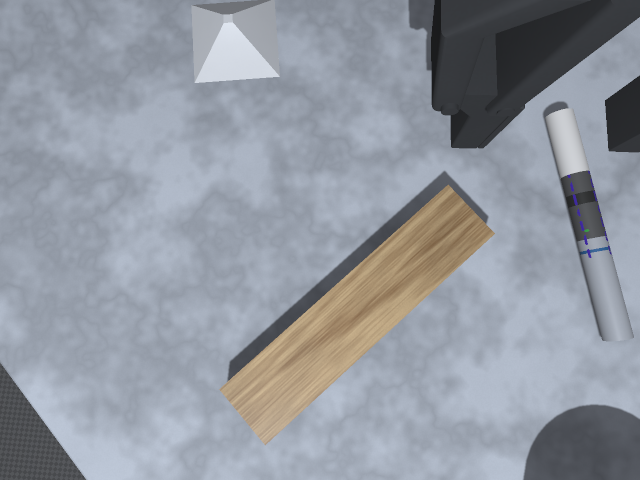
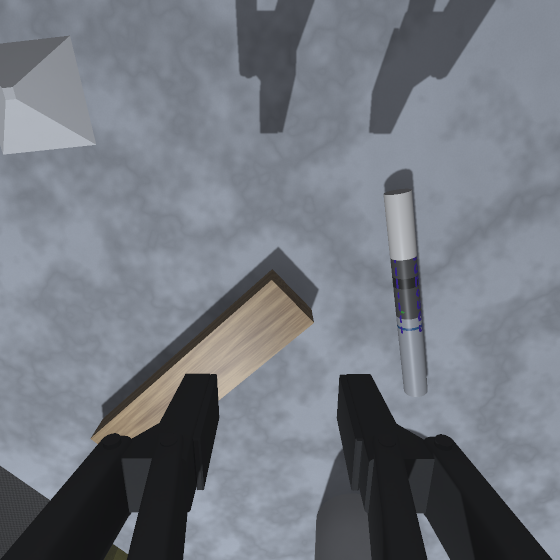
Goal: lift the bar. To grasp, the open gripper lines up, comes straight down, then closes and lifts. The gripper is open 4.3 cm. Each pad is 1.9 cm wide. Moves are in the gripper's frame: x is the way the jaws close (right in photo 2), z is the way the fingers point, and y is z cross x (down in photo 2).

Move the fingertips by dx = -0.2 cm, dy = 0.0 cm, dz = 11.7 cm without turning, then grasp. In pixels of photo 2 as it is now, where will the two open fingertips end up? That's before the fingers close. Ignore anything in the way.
(241, 284) and (308, 284)

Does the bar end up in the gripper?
No.

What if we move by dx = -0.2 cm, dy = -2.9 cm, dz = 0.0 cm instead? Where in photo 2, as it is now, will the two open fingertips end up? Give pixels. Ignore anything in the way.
(208, 323) and (336, 324)

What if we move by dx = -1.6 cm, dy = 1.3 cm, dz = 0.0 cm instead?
(177, 425) and (293, 425)
